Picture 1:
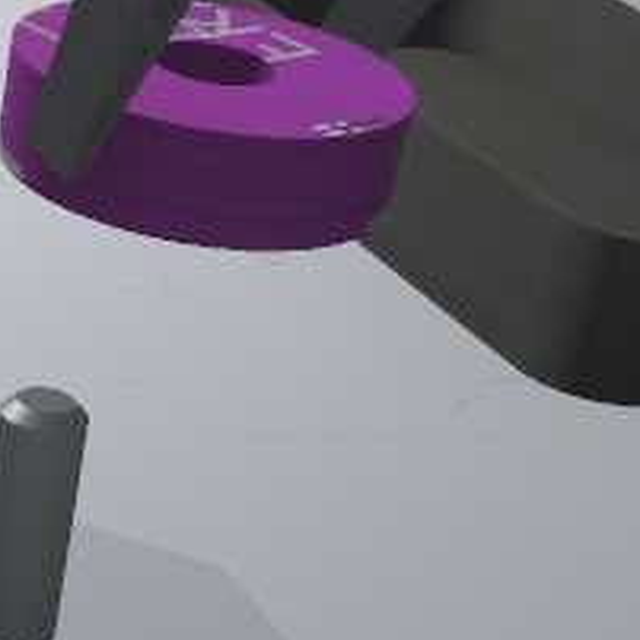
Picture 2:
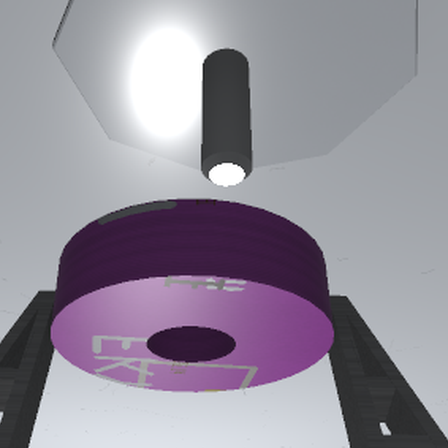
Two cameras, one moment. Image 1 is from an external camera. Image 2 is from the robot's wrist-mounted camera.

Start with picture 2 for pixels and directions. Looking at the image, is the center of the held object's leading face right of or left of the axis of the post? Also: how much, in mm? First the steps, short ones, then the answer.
Leading end at (191, 277), post at (226, 175)
Gap along the axis ≈ 34.8 mm
Pushed straight on, it lands at (194, 140)
Its miss has a component of 32.9 px left
Scale that way ≈ 4.32 px/mm
Offset = 32.9 / 4.32 = 7.6 mm
=> Left, 7.6 mm
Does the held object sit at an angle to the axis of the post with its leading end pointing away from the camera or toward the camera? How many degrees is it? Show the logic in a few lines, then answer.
Leading end at (191, 277)
10 mm back along its center line: (191, 323)
If it were straight, that would be at (190, 323)
The difference has a component of 0.5 px toward the camera
At about 2.19 px/mm, that's 0.5 / 2.19 = 0.2 mm
Its rear end leans asin(0.2 / 10) = 1° that way, so its leading end points away from the camera
=> Away, 1 degree
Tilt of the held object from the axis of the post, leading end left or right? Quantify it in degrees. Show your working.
Leading end at (191, 277)
10 mm back along its center line: (191, 323)
If it were straight, that would be at (190, 323)
The difference has a component of 0.8 px right
At about 5.3 px/mm, that's 0.8 / 5.3 = 0.2 mm
Its rear end leans asin(0.2 / 10) = 1° that way, so its leading end points left
=> Left, 1 degree
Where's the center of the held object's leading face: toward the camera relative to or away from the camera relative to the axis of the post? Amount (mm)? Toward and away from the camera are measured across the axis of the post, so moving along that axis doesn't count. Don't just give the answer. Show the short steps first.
Picture 2: leading end at (191, 277), post at (226, 175)
Picture 1: leading end at (193, 172), post at (46, 399)
Let g be the gap along the axis, d the offset away from picture 2's camera, and s the offset to the right in picture 2
s ≈ -7.6 mm
In picture 2 it looks 19.6 mm out along the axis: 0.79 g + 0.62 d + 0.02 s = 19.6
In picture 1 it looks 14.6 mm across the axis (right is positive): -0.81 d - 0.58 s = 14.6
Solving: g = 34.9 mm, d = -12.6 mm
=> Toward, 12.6 mm
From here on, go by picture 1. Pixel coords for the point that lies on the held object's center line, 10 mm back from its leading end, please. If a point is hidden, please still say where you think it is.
(207, 97)
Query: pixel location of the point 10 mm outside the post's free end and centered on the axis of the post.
(56, 331)
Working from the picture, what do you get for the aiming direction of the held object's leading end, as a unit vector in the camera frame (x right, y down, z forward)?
[-0.13, 0.82, 0.56]
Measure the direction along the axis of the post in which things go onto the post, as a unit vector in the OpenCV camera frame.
[-0.12, 0.84, 0.53]
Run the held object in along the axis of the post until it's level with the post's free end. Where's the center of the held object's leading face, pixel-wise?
(151, 418)
